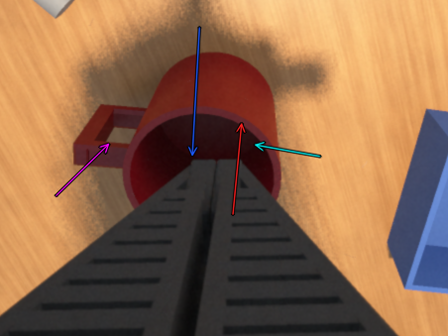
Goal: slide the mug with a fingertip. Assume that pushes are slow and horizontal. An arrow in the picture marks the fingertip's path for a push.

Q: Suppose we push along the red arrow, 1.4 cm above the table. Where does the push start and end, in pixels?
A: From (232, 214) to (241, 124)

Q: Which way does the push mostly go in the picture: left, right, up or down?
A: up

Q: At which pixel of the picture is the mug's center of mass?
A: (199, 133)

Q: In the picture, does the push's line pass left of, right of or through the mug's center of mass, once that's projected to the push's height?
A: Right of it

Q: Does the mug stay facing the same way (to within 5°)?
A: No
